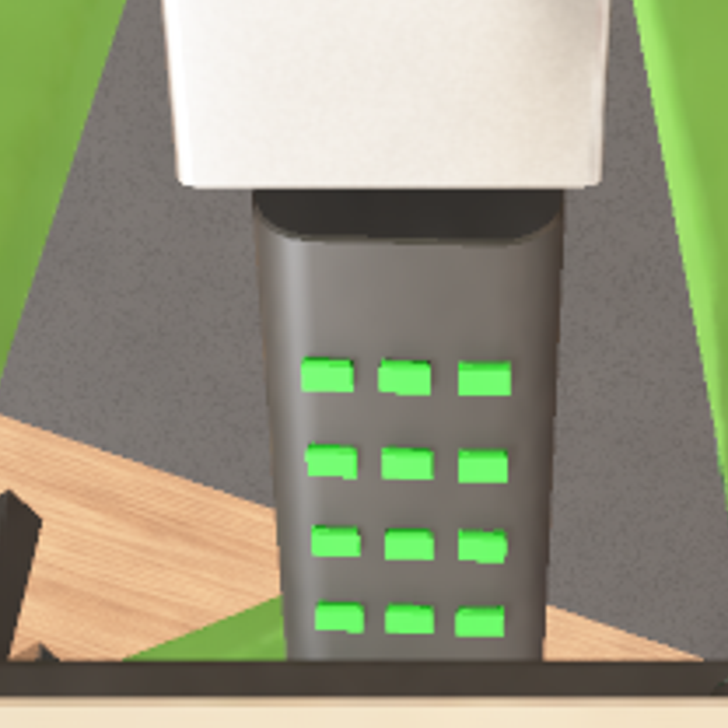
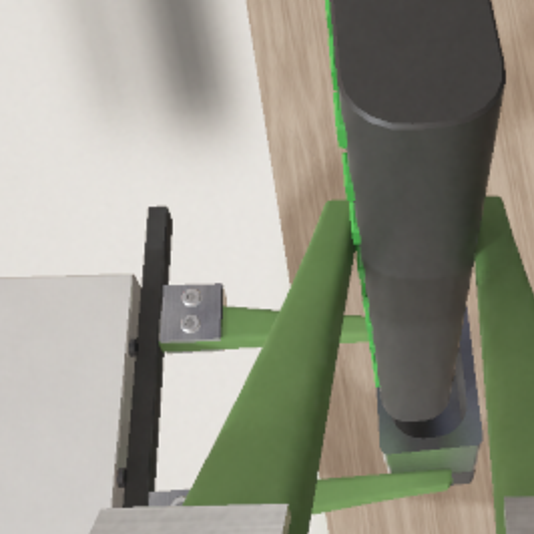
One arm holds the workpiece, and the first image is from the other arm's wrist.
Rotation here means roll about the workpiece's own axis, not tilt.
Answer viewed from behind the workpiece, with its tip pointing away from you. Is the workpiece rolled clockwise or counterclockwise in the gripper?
Counterclockwise
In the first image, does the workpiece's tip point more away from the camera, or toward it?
Toward
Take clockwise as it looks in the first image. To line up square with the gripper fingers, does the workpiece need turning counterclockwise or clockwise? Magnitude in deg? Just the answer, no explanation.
Counterclockwise, 6°
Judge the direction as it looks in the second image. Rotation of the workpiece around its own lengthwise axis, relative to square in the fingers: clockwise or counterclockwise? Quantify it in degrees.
Counterclockwise, 6°
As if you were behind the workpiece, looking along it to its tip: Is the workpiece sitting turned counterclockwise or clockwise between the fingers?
Counterclockwise
